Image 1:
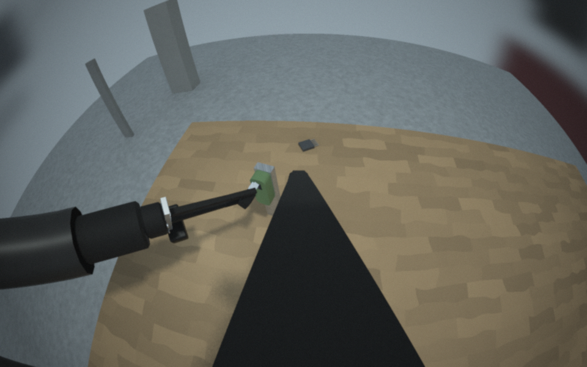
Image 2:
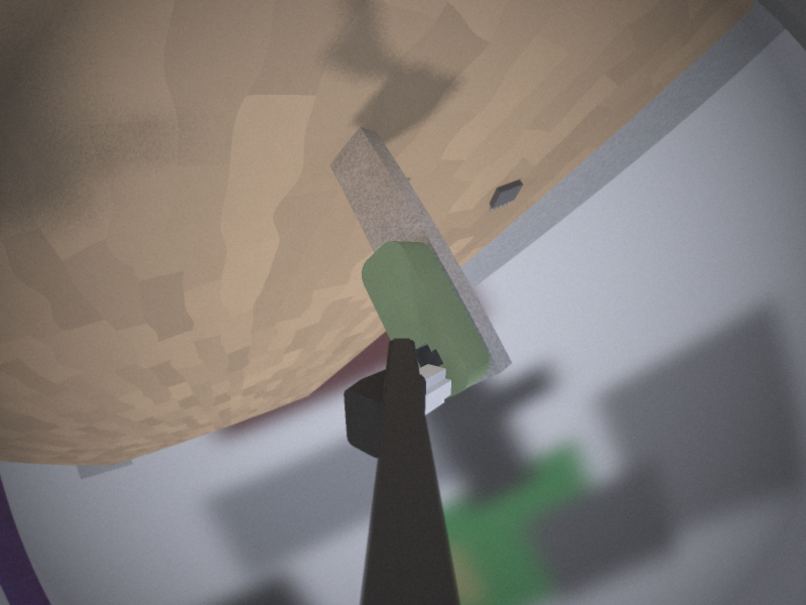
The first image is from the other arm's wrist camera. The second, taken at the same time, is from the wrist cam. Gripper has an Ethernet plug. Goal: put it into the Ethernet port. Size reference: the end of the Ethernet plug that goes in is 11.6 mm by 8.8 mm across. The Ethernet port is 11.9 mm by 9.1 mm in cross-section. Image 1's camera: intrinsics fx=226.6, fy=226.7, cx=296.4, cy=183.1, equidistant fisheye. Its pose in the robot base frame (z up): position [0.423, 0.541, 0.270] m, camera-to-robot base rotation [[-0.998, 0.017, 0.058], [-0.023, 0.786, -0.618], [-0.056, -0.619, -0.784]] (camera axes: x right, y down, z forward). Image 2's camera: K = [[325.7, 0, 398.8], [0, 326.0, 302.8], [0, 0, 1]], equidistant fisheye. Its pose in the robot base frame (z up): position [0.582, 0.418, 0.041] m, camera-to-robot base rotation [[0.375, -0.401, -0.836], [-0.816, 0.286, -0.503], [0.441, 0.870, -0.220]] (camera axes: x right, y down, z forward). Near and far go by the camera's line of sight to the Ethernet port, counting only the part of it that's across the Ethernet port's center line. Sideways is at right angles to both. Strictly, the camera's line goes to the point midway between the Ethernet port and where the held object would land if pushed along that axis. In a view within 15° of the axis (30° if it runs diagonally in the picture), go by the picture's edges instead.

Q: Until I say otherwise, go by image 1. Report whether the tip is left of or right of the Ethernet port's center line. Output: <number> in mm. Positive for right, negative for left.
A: -5.4
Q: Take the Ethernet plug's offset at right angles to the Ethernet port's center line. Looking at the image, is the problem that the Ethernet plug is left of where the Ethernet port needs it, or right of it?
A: It's left of it.
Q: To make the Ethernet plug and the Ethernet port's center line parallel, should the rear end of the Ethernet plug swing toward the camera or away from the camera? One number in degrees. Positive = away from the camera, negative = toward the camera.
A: 0.0
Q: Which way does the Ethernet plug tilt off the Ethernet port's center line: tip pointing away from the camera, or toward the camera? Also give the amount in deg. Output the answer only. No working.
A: 0.0°
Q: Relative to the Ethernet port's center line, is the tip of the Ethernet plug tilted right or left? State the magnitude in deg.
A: 0.0°
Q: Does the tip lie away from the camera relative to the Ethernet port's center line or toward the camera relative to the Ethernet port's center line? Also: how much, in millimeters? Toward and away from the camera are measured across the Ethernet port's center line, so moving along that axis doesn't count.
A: toward, 5.3 mm
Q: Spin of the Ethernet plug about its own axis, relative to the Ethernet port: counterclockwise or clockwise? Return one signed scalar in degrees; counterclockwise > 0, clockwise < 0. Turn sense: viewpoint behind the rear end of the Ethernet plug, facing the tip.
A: -34.6
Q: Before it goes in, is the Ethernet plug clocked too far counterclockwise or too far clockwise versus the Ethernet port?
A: clockwise
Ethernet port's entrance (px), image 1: [259, 186]
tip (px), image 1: [255, 184]
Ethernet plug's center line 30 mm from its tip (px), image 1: [244, 203]
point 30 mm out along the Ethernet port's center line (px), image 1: [248, 204]
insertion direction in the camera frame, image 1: [0.37, -0.74, 0.56]
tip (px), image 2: [436, 383]
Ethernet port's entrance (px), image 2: [427, 362]
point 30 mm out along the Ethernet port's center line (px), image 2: [362, 392]
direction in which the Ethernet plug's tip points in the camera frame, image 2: [0.63, -0.13, 0.76]
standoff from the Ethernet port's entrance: 3.2 mm
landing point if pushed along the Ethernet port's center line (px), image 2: [442, 379]
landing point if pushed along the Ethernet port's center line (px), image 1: [256, 182]
